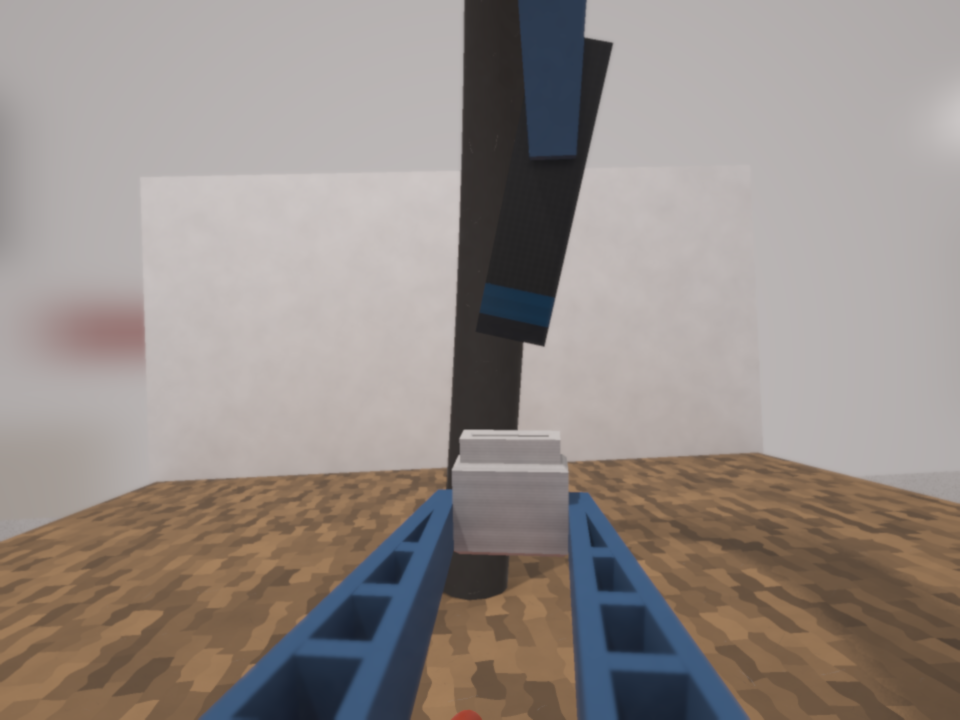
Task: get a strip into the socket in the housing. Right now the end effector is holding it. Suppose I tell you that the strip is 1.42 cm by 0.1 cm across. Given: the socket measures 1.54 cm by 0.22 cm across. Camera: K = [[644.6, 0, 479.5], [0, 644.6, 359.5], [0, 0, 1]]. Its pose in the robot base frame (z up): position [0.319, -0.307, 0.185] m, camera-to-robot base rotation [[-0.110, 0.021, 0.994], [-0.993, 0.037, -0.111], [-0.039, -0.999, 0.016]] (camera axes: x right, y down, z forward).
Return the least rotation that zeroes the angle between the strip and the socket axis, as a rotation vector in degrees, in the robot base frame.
[-12, 3, -2]

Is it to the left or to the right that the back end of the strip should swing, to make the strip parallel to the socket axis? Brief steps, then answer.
Tip at (510, 339)
30 mm back along its center line: (542, 188)
If it were straight, that would be at (508, 185)
The difference has a component of 34.4 px to the right
At about 5.19 px/mm, that's 34.4 / 5.19 = 6.6 mm
Its back end leans asin(6.6 / 30) = 13° that way, so its tip points to the left
Answer: Left

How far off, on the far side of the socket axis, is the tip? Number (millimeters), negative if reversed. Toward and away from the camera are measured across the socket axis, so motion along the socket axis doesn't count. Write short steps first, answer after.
Tip at (510, 339), socket at (510, 434)
Gap along the axis ≈ 19.0 mm
Pushed straight in, it lands at (511, 430)
Its miss has a component of 4.2 px further from the camera
Scale that way ≈ 1.32 px/mm
Offset = 4.2 / 1.32 = 3.2 mm
Answer: 3.2

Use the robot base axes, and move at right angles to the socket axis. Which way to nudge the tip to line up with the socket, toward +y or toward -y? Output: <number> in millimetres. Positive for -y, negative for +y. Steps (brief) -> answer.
Move to the right ≈ -0.1 mm, along [-0.16, -0.99, -0.03]
Move further from the camera ≈ -3.1 mm, along [0.97, -0.16, 0.17]
y: -0.1 × -0.99 + -3.1 × -0.16 = 0.6 mm
Answer: -0.6

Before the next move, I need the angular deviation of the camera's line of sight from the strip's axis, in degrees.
82

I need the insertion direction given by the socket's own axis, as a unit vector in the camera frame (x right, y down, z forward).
[0.02, 0.99, 0.16]

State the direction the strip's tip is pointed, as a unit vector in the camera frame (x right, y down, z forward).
[-0.20, 0.96, 0.18]

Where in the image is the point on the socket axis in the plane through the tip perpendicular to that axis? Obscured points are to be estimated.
(509, 341)
